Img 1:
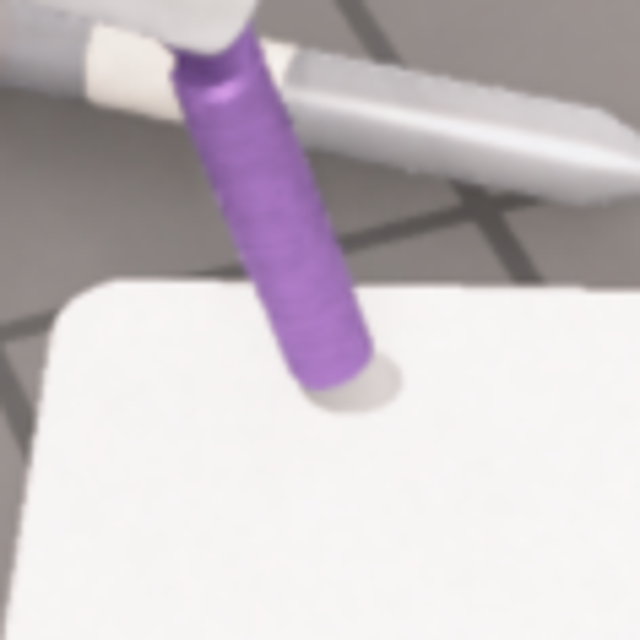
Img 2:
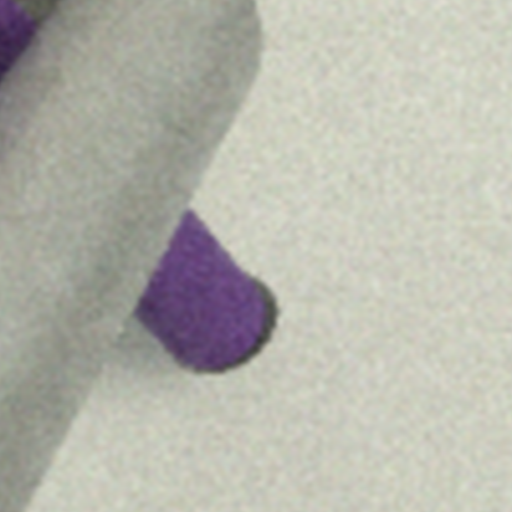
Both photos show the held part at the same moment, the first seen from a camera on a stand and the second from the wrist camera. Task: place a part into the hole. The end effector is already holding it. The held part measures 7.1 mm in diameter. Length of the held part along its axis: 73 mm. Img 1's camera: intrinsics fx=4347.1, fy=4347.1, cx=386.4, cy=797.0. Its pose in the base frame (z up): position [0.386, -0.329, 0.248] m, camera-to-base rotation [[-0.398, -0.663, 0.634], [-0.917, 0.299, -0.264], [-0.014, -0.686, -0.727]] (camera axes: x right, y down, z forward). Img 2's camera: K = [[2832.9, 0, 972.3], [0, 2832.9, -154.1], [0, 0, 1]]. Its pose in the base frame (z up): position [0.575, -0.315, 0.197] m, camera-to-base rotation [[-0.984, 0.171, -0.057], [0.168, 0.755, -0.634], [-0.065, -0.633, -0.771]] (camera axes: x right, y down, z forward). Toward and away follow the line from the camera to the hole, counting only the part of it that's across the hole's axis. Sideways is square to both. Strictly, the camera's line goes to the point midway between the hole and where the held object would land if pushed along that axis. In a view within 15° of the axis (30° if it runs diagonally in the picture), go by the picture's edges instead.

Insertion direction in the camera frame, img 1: [0.01, 0.69, 0.73]
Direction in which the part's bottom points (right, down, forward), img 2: [0.00, 0.42, 0.91]
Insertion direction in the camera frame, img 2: [0.07, 0.63, 0.77]
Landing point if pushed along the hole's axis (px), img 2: (226, 342)
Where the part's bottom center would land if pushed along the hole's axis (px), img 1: (333, 390)
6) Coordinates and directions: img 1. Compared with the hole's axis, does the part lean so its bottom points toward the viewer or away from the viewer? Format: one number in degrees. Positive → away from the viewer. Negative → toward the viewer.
+7
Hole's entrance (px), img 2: (219, 322)
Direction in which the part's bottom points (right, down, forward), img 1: [0.25, 0.57, 0.78]
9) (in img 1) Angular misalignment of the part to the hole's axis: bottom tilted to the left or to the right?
Right
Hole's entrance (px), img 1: (351, 380)
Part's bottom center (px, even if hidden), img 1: (332, 359)
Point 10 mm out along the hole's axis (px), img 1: (348, 280)
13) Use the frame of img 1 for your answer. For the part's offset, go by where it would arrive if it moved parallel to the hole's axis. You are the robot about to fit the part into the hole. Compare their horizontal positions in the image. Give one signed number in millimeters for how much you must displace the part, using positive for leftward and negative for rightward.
-1.4 mm
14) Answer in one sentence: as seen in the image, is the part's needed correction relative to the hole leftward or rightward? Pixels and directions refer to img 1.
Its needed correction is rightward.
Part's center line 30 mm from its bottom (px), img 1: (224, 86)
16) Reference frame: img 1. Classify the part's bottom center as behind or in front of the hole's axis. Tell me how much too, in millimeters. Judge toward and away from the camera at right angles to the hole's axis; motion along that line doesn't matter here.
In front, 1.1 mm
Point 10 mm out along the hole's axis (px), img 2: (179, 248)
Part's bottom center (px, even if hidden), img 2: (214, 320)
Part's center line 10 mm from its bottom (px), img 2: (177, 279)
